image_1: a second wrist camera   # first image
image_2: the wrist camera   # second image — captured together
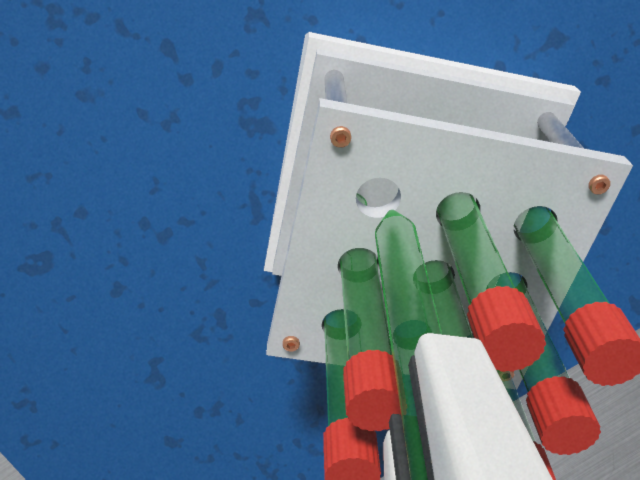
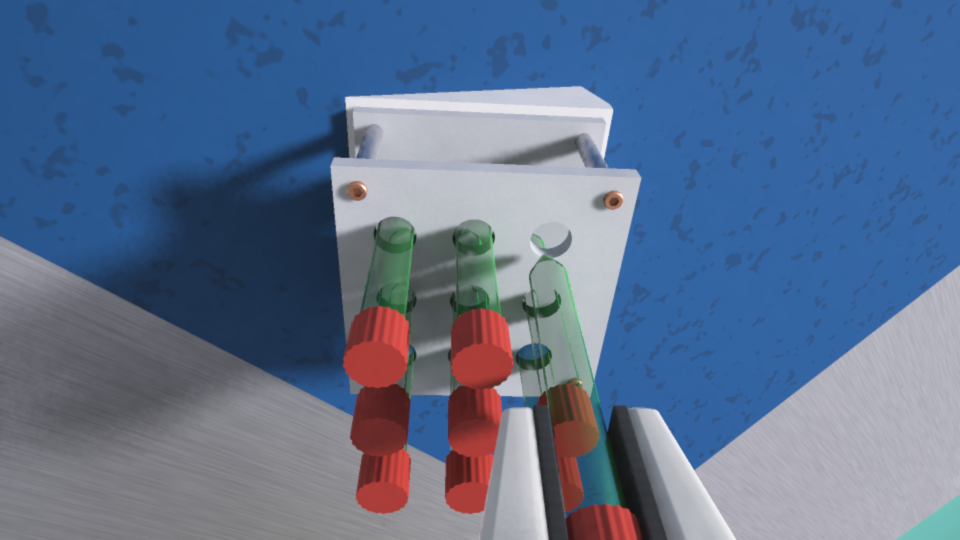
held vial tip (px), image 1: (391, 213)
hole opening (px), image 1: (378, 197)
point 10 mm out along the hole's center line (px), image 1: (383, 221)
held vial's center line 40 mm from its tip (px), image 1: (416, 340)
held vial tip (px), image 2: (544, 258)
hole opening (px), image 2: (551, 240)
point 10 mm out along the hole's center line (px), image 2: (557, 263)
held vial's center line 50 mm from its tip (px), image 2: (576, 416)
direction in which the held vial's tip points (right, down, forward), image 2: [-0.01, -0.56, 0.83]
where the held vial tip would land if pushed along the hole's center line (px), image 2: (542, 251)
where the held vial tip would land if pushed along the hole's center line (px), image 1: (390, 206)
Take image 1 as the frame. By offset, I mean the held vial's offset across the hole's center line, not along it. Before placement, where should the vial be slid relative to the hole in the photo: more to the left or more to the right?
It should be slid more to the left.
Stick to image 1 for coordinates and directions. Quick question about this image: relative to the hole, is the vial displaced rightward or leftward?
It's displaced rightward.
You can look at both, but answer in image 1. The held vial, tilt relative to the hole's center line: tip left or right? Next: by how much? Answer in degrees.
right, 1°
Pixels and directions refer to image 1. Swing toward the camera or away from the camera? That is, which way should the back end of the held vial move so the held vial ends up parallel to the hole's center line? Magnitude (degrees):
toward, 1°
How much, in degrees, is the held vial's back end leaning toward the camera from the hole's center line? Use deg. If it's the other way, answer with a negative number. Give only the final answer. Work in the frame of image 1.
-1
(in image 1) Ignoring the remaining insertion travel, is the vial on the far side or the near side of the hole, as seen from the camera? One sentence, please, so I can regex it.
It is on the far side.
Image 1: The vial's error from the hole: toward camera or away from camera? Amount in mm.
Away from camera, 2.8 mm.
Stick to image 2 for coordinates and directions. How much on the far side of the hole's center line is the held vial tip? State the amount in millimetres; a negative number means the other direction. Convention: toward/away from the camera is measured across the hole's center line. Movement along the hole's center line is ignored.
2.4
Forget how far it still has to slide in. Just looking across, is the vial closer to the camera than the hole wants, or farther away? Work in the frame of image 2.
farther away
